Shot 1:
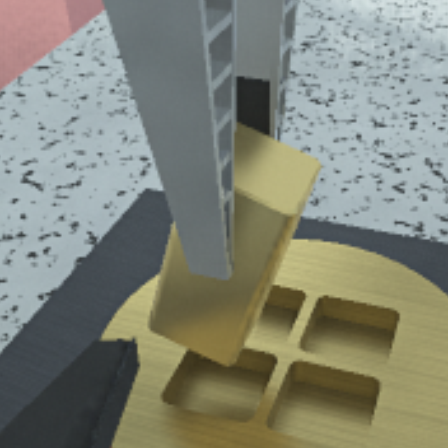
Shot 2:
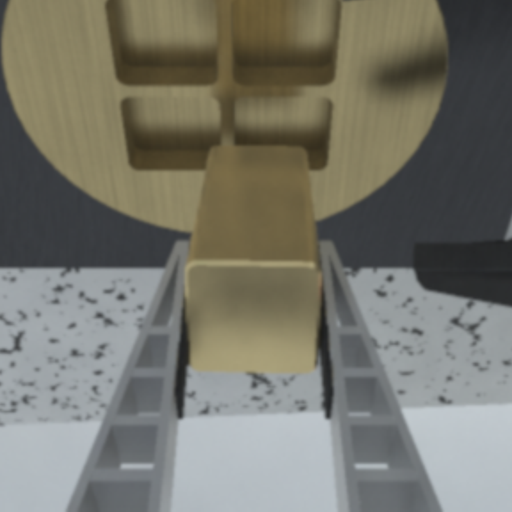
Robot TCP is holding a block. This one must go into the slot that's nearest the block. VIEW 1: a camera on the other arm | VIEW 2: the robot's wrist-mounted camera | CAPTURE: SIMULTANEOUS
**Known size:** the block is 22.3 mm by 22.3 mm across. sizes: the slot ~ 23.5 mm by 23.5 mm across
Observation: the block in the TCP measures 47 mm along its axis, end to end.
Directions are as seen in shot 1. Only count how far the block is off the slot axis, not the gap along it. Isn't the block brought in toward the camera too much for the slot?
No
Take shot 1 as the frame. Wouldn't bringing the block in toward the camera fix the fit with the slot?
Yes
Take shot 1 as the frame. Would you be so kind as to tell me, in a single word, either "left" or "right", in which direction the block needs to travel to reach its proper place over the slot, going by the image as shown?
right
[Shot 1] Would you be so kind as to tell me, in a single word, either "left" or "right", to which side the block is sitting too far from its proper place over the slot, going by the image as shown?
left
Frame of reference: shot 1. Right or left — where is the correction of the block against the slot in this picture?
Right
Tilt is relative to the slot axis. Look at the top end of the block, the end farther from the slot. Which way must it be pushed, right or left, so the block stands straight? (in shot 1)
Left
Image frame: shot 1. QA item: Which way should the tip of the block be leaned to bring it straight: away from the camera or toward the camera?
The tip should be leaned 6° toward the camera.
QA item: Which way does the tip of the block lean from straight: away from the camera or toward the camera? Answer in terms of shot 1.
The tip leans 6° away from the camera.
